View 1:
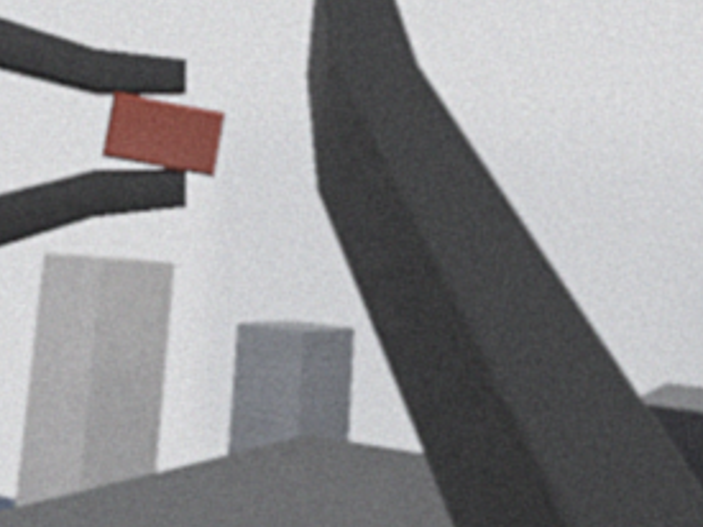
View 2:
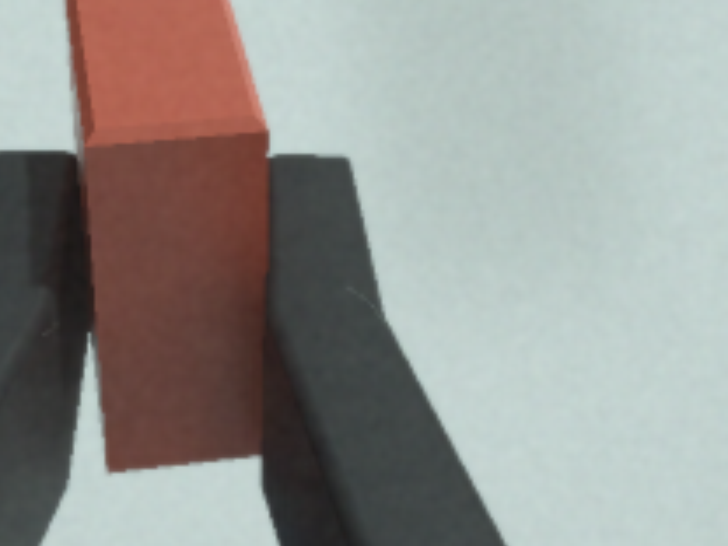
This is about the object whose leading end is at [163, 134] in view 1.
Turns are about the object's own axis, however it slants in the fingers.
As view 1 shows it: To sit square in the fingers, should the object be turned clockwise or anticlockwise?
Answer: Anticlockwise
